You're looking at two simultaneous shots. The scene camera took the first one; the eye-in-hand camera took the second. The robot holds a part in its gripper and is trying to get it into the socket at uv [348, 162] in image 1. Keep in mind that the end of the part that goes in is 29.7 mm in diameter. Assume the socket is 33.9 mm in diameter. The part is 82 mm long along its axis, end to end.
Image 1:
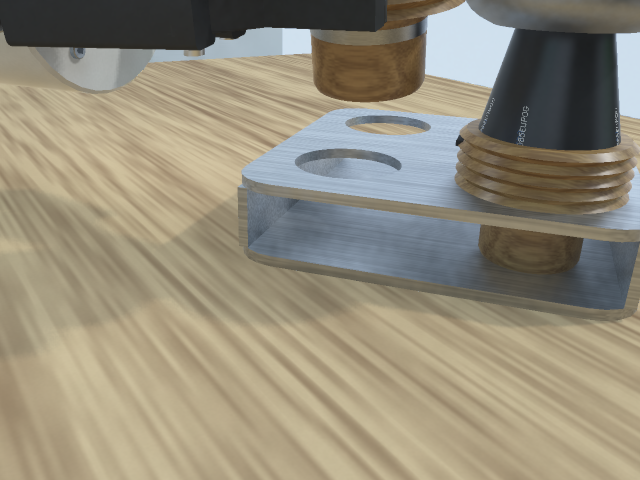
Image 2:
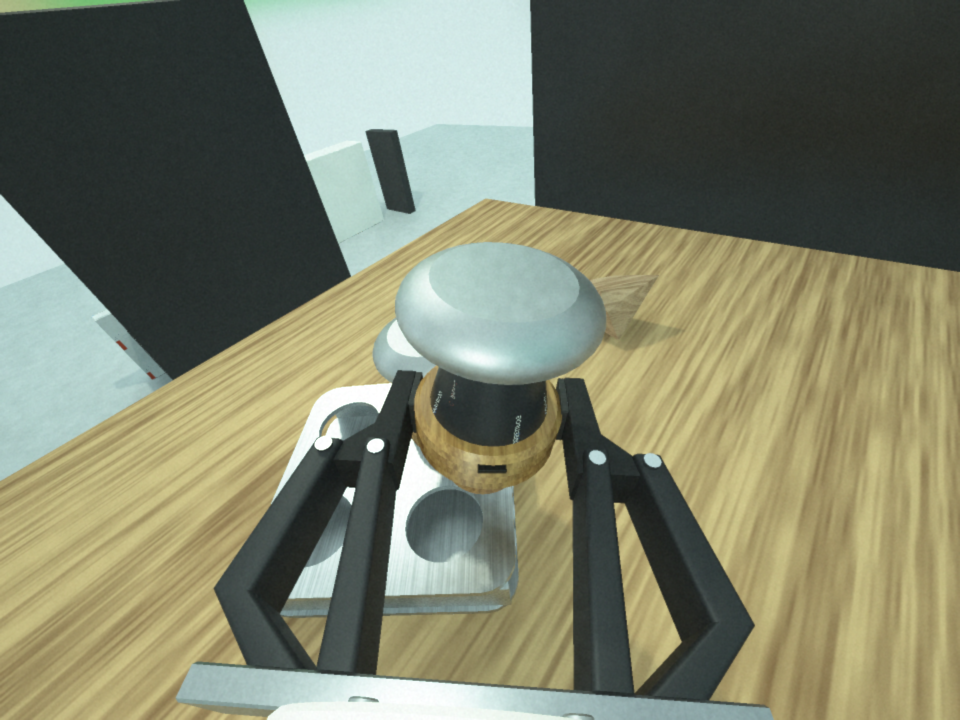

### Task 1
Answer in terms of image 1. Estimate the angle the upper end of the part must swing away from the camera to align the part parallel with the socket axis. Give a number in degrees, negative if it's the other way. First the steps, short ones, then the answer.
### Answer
If it were straight, the part would be seen about 81° from end-on
It's seen about 70° from end-on
Its upper end leans 81 - 70 = 11° toward the camera, so its bottom points away from the camera
Answer: +11
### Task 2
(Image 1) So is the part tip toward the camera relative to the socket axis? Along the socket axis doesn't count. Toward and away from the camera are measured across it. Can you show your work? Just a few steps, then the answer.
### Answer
Image 1: bottom at [368, 82], socket at [348, 162]
Image 2: bottom at [481, 461], socket at [443, 521]
Let g be the gap along the axis, d the offset away from image 1's camera, and s the offset to the right in image 1
s ≈ 4.8 mm
In image 1 it looks 21.4 mm out along the axis: 0.96 g + 0.28 d = 21.4
In image 2 it looks 21.9 mm across the axis (right is positive): -0.98 d + 0.18 s = 21.9
Solving: g = 28.6 mm, d = -21.5 mm
Answer: yes
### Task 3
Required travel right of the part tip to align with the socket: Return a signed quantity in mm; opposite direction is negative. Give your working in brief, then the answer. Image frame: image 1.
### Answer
Bottom at [368, 82], socket at [348, 162]
Gap along the axis ≈ 28.5 mm
Pushed straight in, it lands at [363, 184]
Its miss has a component of 16.0 px right
Scale that way ≈ 3.33 px/mm
Offset = 16.0 / 3.33 = 4.8 mm
Answer: -4.8
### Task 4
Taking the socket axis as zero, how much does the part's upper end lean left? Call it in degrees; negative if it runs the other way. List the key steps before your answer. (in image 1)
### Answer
Bottom at [368, 82]
10 mm back along its center line: [368, 45]
If it were straight, that would be at [370, 44]
The difference has a component of 2.3 px left
At about 3.84 px/mm, that's 2.3 / 3.84 = 0.6 mm
Its upper end leans asin(0.6 / 10) = 3° that way, so its bottom points right
Answer: +3
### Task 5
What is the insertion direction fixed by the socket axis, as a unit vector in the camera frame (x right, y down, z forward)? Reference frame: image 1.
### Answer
[-0.03, 0.92, 0.39]
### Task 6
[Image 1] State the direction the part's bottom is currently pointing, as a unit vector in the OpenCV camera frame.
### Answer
[0.05, 0.84, 0.55]
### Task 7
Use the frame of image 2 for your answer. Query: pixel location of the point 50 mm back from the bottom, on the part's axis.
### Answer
[492, 370]
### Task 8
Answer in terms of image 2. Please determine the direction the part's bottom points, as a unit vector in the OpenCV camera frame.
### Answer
[-0.06, 0.72, 0.69]
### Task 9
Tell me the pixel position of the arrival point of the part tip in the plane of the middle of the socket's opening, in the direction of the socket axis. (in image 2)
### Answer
[488, 497]
